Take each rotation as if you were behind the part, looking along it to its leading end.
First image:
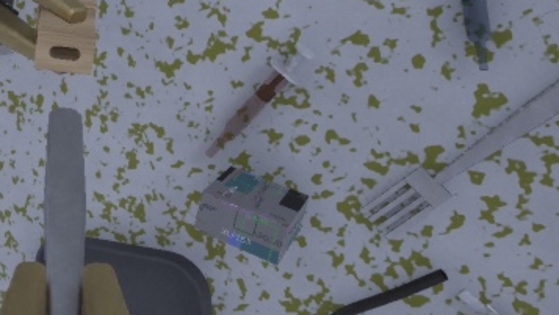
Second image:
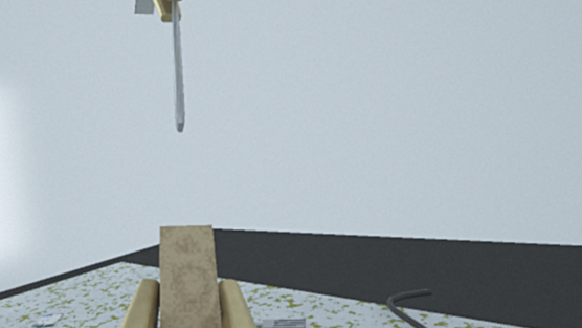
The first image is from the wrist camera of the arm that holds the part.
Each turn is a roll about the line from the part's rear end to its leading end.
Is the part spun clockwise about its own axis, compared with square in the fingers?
yes
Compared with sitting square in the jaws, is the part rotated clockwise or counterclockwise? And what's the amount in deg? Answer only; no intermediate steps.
clockwise, 7°
